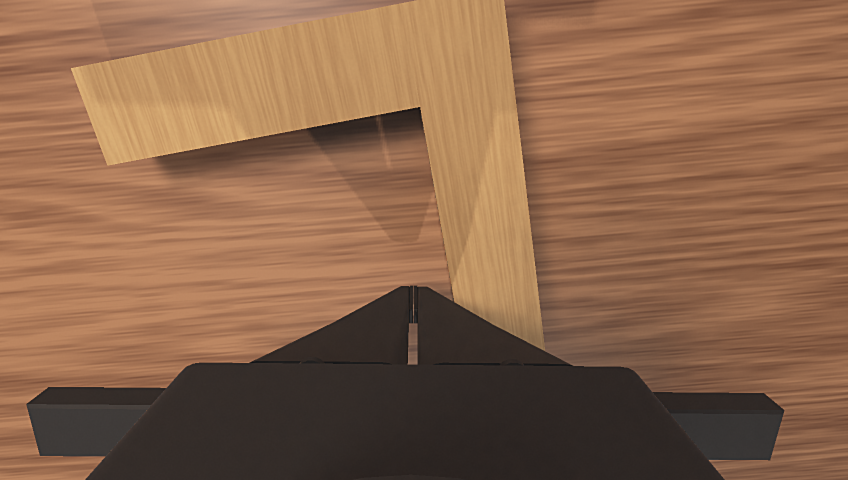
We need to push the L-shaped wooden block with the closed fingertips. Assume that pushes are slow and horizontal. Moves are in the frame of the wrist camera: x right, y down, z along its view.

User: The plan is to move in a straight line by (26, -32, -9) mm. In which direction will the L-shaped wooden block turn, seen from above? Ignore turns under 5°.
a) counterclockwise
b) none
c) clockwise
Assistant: a

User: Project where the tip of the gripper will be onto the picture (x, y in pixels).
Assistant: (500, 186)

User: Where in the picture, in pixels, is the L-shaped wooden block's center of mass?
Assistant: (405, 190)

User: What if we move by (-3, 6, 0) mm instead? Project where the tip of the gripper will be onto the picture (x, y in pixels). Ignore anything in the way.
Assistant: (405, 310)

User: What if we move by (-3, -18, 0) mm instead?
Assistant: (403, 235)
